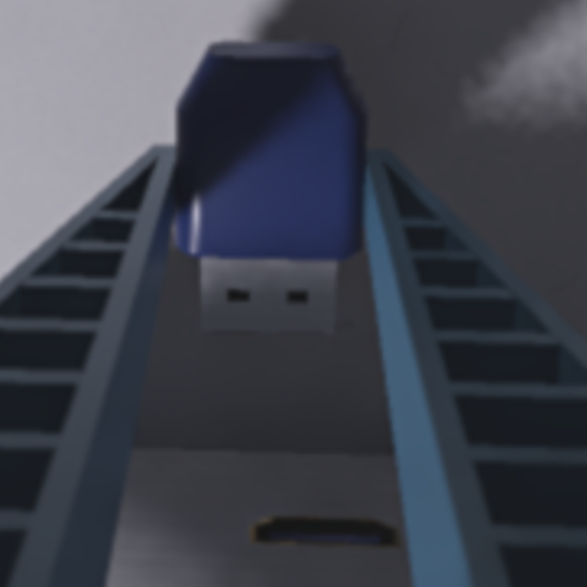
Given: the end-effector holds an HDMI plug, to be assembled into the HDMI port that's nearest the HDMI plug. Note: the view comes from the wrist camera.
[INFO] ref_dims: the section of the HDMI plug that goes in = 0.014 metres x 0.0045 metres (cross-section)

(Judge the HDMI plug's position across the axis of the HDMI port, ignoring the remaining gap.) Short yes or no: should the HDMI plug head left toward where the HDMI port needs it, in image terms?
No
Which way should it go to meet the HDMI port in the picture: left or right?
Right
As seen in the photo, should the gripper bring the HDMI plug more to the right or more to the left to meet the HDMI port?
It should bring it more to the right.
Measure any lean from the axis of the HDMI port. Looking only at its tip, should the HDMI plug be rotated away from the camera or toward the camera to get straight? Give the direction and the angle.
Toward the camera, 3.4°
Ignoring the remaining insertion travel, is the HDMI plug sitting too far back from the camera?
Yes.
